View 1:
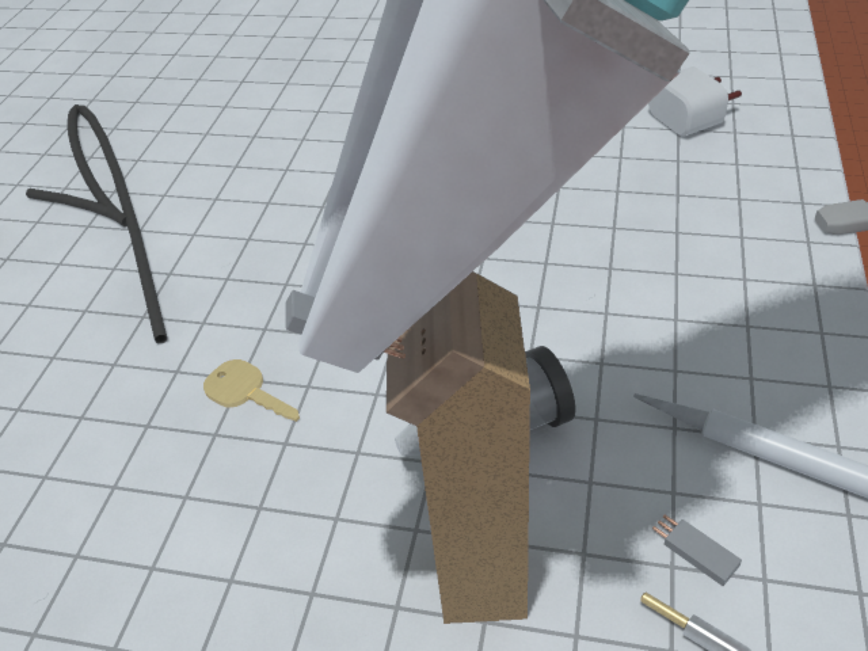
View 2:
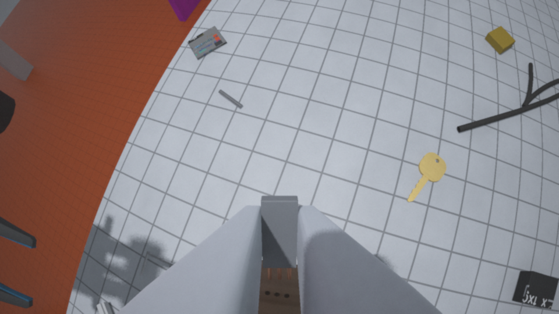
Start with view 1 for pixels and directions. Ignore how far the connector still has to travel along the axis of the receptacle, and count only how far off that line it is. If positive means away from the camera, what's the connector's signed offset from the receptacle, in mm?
+3.2 mm
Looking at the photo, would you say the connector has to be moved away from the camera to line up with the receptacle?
No
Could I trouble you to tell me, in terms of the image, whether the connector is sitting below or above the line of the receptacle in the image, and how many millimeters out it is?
Below, 3.9 mm
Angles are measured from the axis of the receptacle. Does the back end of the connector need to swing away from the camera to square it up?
No
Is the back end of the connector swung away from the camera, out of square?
Yes
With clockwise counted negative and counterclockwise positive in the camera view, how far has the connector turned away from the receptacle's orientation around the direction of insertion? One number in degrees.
+10°
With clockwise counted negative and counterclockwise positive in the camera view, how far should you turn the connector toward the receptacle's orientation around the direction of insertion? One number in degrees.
-10°
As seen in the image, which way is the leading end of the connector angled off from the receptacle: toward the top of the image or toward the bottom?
top
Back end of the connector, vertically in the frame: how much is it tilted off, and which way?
6°, down
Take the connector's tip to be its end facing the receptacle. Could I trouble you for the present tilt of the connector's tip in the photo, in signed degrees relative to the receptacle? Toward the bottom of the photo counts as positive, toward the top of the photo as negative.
-6°
